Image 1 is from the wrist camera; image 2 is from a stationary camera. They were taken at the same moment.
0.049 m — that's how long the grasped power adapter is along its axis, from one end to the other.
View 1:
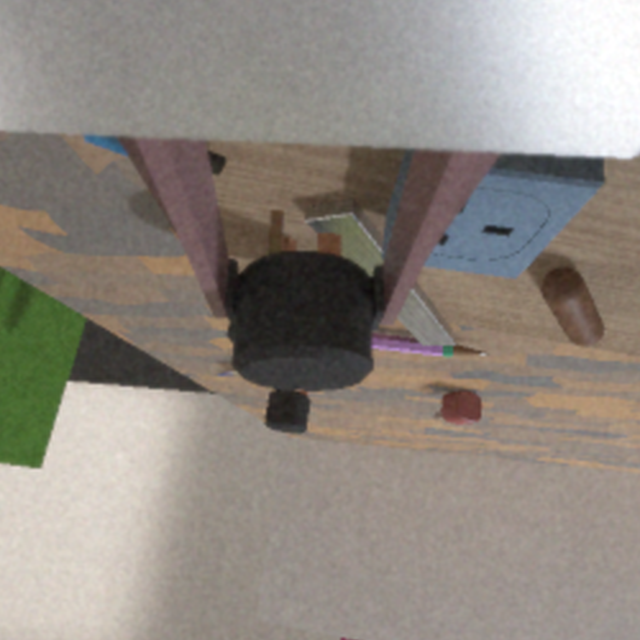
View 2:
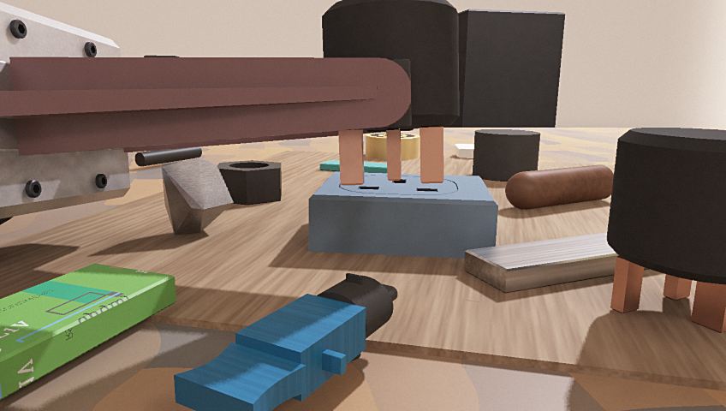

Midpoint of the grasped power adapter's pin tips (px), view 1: (307, 234)
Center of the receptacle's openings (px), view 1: (475, 227)
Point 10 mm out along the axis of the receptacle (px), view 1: (474, 254)
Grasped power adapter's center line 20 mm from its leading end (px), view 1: (305, 289)
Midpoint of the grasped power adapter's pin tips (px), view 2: (393, 181)
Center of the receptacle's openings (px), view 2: (398, 184)
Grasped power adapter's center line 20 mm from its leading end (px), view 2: (391, 112)
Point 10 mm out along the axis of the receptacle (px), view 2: (399, 159)
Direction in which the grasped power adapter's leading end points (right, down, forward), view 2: [0.03, 0.99, 0.11]
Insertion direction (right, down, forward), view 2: [-0.01, 0.98, 0.22]
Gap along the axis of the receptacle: 10.9 mm
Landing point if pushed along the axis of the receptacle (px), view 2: (392, 217)
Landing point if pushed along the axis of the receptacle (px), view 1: (311, 206)

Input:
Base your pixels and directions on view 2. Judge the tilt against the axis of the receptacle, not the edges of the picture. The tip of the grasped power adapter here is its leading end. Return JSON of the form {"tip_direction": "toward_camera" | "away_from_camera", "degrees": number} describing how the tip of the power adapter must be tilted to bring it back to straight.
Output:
{"tip_direction": "away_from_camera", "degrees": 6}

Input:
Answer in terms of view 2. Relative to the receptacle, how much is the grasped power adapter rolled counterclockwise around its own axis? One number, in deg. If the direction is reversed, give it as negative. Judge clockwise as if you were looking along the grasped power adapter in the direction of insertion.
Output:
0

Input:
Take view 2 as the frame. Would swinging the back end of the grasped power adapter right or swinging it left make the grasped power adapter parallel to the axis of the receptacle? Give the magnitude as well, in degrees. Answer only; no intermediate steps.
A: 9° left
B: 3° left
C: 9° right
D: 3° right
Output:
D

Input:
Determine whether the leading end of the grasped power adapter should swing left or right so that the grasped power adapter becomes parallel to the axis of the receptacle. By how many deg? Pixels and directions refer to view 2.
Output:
3° left

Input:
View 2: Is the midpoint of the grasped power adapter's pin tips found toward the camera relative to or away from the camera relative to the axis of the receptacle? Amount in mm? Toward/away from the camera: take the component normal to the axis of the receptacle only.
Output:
55.7 mm toward

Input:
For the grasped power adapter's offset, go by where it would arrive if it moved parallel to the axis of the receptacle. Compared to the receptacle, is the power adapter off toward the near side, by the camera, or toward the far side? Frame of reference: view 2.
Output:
Toward the near side, 55.7 mm.

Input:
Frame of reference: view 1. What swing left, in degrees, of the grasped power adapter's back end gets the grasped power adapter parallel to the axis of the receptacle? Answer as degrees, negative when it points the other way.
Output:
6
